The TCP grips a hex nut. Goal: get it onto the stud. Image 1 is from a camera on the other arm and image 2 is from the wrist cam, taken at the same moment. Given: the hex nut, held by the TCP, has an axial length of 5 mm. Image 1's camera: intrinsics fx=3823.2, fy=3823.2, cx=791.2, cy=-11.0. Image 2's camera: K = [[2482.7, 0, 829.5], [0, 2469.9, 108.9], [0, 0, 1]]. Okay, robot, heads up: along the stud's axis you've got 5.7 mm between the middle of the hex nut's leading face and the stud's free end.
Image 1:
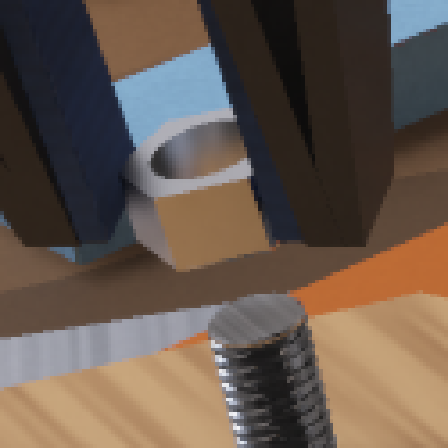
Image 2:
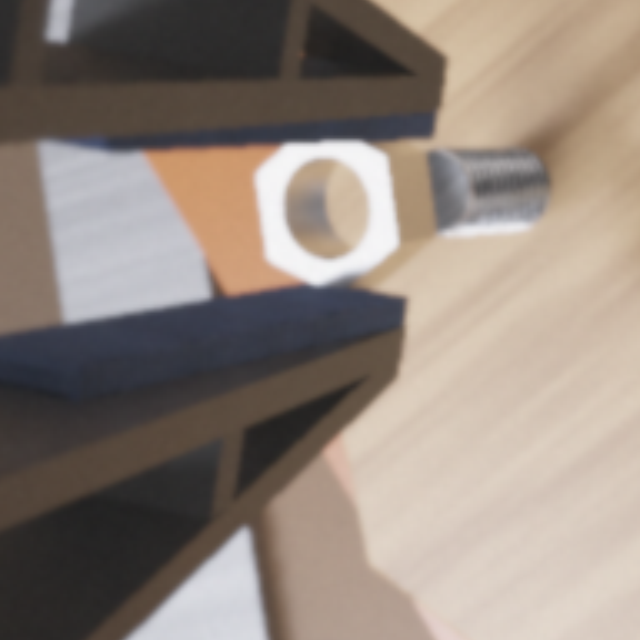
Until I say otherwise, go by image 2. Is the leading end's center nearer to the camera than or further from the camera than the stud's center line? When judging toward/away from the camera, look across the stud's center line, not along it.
Further
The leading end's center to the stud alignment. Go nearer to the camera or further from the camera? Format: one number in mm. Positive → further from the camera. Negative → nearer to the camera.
-1.2
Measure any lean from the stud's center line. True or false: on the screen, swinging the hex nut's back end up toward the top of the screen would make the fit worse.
False
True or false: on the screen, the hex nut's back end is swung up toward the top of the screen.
False
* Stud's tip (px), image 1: [255, 317]
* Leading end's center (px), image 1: [230, 223]
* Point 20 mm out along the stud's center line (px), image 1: [182, 15]
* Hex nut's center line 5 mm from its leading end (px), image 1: [206, 150]
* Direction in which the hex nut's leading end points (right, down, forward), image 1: [0.21, 0.88, 0.43]
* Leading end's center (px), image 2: [370, 201]
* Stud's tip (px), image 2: [433, 191]
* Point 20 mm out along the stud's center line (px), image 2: [253, 199]
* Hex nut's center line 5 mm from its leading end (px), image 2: [327, 208]
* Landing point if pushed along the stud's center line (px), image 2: [418, 199]
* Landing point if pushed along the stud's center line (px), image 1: [251, 307]
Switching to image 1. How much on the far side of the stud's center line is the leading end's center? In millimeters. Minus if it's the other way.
1.3
